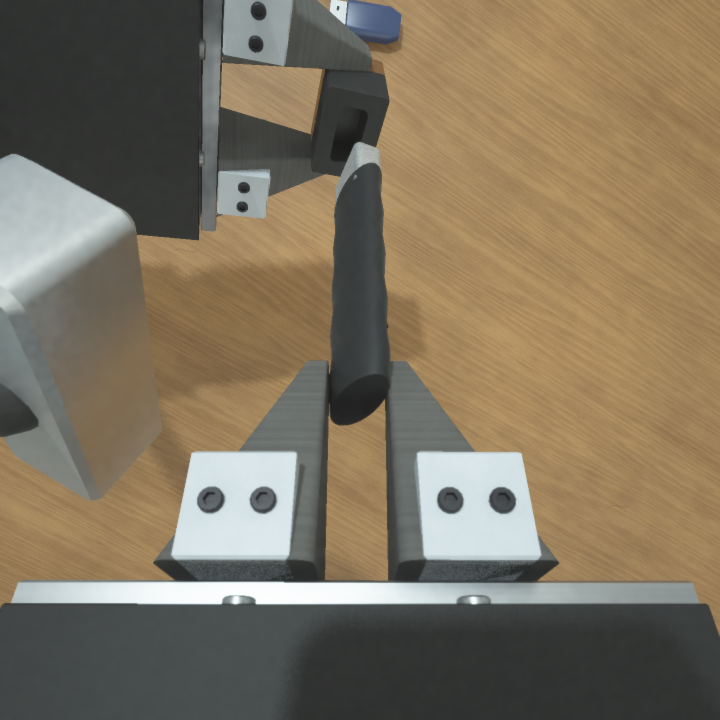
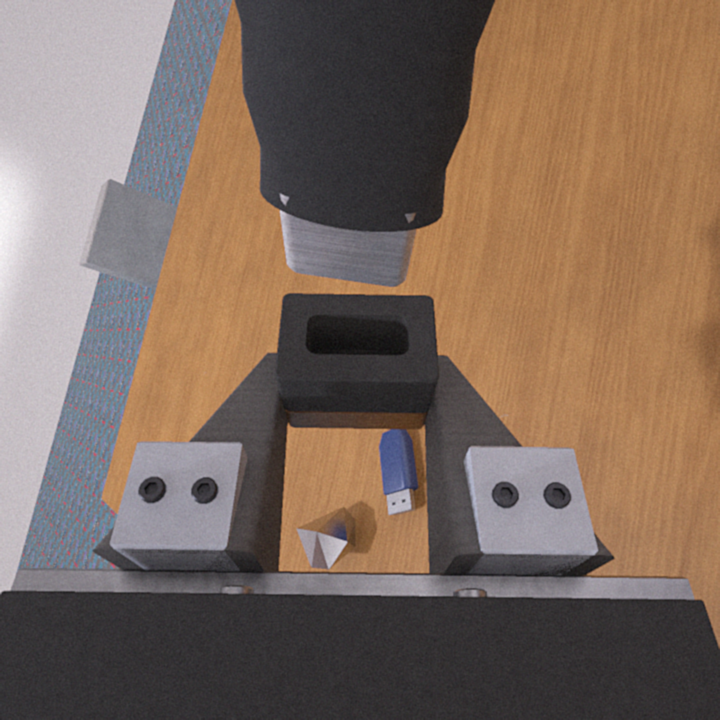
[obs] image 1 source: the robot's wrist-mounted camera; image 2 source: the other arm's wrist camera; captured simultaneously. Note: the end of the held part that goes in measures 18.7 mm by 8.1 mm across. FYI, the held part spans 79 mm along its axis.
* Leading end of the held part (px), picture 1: x=357, y=170
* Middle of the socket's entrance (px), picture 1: x=348, y=137
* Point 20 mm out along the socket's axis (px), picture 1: x=351, y=174
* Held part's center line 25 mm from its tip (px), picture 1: x=357, y=227
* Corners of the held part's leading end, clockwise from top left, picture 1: x=356, y=140, x=381, y=149, x=358, y=197, x=334, y=189
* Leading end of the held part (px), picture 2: x=348, y=260
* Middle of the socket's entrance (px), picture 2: x=357, y=334
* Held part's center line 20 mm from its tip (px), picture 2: x=352, y=159
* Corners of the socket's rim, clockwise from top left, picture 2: x=307, y=314, x=408, y=315, x=410, y=355, x=304, y=354
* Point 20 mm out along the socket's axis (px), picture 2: x=358, y=265
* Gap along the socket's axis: 20 mm
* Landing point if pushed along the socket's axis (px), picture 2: x=349, y=328
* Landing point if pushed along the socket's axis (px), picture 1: x=353, y=133

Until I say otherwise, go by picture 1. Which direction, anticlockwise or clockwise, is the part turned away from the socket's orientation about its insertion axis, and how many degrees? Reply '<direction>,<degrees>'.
clockwise,8

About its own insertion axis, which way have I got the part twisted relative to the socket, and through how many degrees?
Clockwise, through 8 degrees.

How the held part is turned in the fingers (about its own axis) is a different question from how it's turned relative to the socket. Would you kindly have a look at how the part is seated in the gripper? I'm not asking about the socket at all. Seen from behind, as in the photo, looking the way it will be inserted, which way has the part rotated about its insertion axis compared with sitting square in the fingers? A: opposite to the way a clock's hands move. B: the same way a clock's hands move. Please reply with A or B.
B

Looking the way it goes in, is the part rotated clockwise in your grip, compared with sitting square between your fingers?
Yes

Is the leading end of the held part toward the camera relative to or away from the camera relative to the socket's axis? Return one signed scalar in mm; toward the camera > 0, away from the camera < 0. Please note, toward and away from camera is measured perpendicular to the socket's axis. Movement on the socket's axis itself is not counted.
1

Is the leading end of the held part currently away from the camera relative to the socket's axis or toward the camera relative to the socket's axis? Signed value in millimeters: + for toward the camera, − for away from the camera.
1

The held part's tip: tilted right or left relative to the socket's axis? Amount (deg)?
Right, 3°

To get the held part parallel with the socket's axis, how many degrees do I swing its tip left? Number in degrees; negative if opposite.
3

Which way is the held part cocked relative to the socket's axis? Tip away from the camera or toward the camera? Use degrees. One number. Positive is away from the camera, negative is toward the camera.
-1

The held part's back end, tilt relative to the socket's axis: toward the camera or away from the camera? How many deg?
Away, 1°
